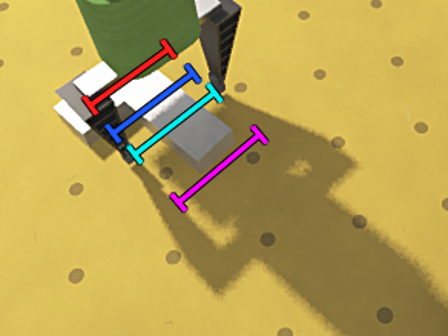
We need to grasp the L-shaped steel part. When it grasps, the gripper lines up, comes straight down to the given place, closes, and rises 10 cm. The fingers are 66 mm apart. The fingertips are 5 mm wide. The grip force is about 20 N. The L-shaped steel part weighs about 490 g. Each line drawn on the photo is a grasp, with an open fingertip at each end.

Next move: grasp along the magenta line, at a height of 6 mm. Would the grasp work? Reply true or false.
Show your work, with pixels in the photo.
Open fingertips: (178, 202) and (259, 134)
Way in: clear.
Between the pads: nothing. They close 6 mm to the side of it.
Answer: false
